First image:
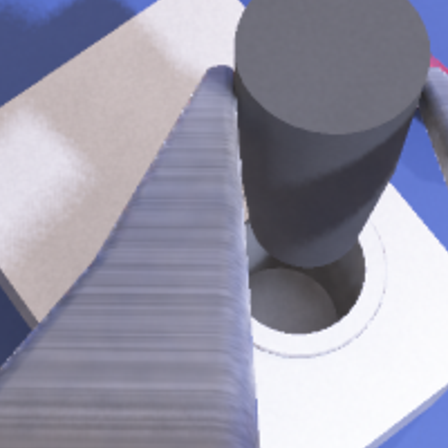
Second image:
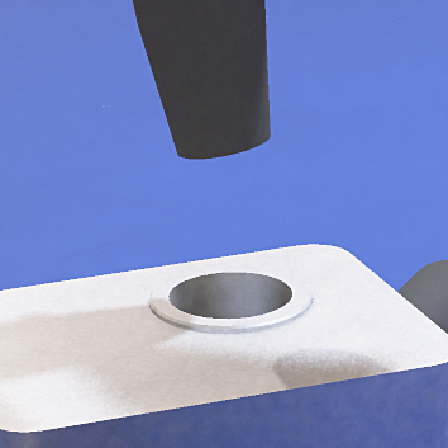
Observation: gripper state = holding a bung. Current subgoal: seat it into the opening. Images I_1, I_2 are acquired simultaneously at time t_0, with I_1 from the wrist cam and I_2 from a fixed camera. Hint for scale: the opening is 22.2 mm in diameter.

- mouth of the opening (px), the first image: (296, 266)
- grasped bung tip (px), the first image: (305, 215)
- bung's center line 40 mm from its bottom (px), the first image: (328, 72)
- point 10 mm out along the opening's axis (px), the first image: (301, 250)
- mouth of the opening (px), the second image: (230, 294)
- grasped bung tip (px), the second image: (223, 144)
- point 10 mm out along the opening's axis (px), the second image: (229, 242)
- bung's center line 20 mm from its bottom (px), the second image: (203, 28)
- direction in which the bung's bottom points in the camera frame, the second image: [0.22, 0.89, 0.40]
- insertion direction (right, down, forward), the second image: [0.07, 0.88, 0.46]
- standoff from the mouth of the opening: 0.0279 m
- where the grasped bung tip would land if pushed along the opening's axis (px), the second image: (226, 295)
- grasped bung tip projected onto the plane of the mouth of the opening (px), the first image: (292, 263)
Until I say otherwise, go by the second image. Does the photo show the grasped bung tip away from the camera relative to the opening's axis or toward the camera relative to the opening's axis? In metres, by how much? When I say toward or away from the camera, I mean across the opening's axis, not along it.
toward, 0.0004 m
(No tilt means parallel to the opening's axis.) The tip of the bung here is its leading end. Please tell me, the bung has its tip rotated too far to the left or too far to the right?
Too far to the right.
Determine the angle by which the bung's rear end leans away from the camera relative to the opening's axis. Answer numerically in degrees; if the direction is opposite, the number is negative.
2.6
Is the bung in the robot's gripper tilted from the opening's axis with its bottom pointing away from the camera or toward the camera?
toward
